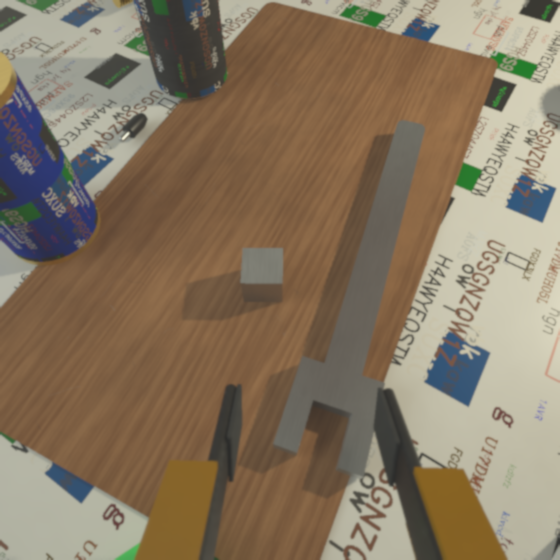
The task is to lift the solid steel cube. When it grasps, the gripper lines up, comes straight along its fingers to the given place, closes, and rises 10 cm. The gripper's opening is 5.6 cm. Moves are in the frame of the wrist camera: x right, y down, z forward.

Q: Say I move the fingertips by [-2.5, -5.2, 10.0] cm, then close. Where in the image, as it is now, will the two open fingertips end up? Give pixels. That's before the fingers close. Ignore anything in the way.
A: [217, 281] and [303, 282]

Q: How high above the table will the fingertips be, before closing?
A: 1.5 cm

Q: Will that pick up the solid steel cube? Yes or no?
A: Yes
